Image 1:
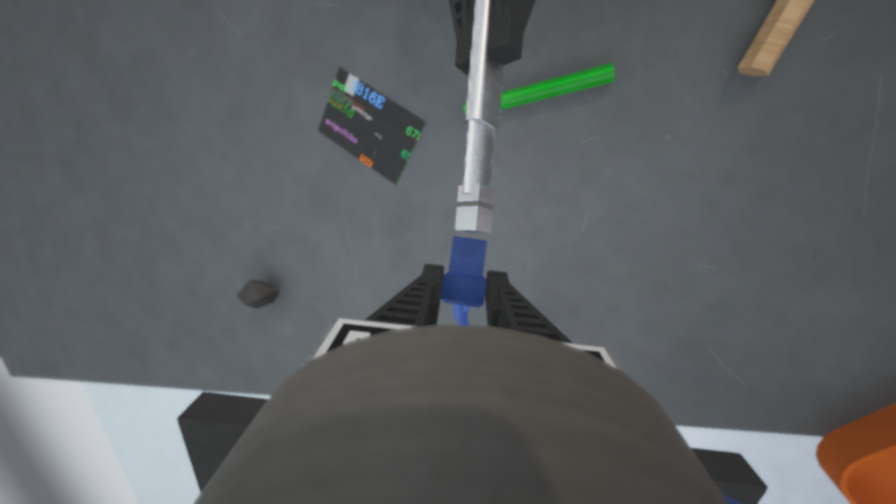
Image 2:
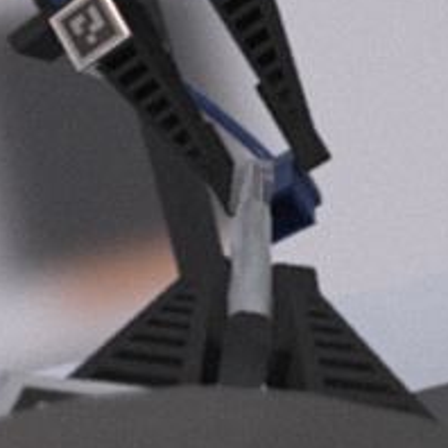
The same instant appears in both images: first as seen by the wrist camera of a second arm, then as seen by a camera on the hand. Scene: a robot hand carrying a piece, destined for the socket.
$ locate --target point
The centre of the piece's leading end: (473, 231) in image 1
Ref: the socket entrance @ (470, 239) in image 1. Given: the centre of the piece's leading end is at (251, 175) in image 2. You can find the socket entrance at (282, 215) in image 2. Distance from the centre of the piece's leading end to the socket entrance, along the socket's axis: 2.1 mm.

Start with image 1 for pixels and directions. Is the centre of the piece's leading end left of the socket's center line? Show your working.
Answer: Tip at (473, 231), socket at (470, 239)
Gap along the axis ≈ 2.1 mm
Pushed straight in, it lands at (472, 237)
Its miss has a component of 1.8 px right
Scale that way ≈ 2.82 px/mm
Offset = 1.8 / 2.82 = 0.6 mm
So: no

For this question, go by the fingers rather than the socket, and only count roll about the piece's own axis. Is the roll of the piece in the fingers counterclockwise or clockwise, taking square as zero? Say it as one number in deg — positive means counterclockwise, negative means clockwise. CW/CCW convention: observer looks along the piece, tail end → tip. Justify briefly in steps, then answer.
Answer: Across its tip, its midline runs from (463, 231) to (483, 231)
Square in the fingers, that would run from (463, 231) to (483, 231)
So it's rolled about 0°
So: 0

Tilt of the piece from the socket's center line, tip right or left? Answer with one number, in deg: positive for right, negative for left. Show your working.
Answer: Tip at (473, 231)
50 mm back along its center line: (485, 82)
If it were straight, that would be at (492, 83)
The difference has a component of 7.0 px left
At about 3.0 px/mm, that's 7.0 / 3.0 = 2.3 mm
Its tail end leans asin(2.3 / 50) = 3° that way, so its tip points right
So: +3

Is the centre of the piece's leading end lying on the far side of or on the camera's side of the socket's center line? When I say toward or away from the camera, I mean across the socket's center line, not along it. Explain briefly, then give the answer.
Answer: Image 1: tip at (473, 231), socket at (470, 239)
Image 2: tip at (251, 175), socket at (282, 215)
Let g be the gap along the axis, d the offset away from image 1's camera, and s the offset to the right in image 1
s ≈ 0.6 mm
In image 1 it looks 2.7 mm out along the axis: 1.0 g - 0.05 d = 2.7
In image 2 it looks -9.2 mm out along the axis: 0.39 g + 0.78 d + 0.48 s = -9.2
Solving: g = 2.0 mm, d = -13.2 mm
So: camera's side
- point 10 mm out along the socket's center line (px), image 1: (473, 212)
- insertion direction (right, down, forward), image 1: [-0.13, 0.99, 0.00]
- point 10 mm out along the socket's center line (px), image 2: (281, 232)
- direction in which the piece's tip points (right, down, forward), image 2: [0.07, -0.36, 0.93]
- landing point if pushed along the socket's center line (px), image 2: (252, 172)

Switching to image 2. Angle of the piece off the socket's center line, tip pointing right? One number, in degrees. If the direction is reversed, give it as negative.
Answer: -2

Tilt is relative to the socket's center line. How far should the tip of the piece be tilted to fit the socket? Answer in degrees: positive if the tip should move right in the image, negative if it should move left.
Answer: +2°
